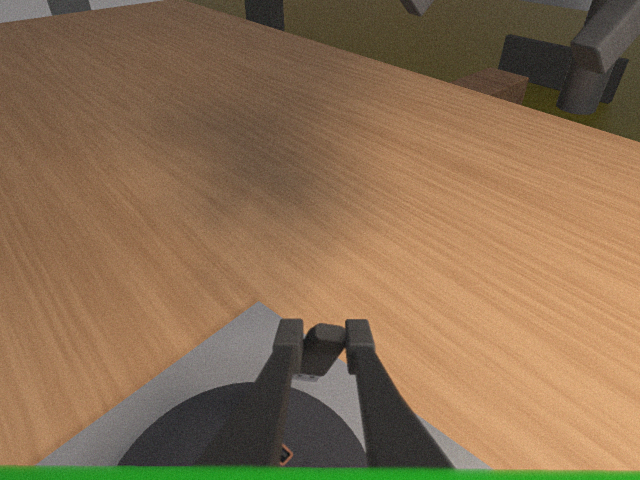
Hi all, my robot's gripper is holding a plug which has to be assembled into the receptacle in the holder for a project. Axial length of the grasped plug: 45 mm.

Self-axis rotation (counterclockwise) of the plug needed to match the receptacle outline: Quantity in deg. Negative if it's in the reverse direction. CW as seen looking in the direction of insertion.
-41
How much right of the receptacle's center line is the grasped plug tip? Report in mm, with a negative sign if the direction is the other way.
14.0
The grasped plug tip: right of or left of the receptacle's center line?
Right
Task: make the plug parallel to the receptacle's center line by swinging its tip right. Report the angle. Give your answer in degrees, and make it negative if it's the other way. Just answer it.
12
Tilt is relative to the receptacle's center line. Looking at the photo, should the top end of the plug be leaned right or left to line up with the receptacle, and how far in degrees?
Left, 12°
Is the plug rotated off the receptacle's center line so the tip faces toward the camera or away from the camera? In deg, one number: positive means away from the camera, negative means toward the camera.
16
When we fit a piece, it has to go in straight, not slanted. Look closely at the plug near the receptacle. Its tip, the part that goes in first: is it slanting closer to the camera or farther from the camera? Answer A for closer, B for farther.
B
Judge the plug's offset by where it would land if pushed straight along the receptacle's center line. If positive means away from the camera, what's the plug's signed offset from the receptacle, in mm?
+23.3 mm
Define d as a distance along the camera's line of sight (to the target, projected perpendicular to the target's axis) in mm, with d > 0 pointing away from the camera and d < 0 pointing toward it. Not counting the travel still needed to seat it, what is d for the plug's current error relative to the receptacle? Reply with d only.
23.3
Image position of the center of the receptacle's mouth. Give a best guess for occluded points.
[276, 449]
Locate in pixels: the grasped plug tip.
[303, 375]
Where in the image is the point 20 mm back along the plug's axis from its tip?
[314, 358]
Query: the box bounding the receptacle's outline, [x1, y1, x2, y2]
[261, 435, 291, 463]
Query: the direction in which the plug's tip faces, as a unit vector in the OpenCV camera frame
[-0.24, 0.58, 0.78]
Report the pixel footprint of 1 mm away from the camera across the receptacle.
2.4
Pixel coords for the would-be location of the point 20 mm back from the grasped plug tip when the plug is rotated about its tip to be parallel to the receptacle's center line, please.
[302, 346]
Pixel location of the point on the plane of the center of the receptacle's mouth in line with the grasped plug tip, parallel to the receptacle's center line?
[304, 394]
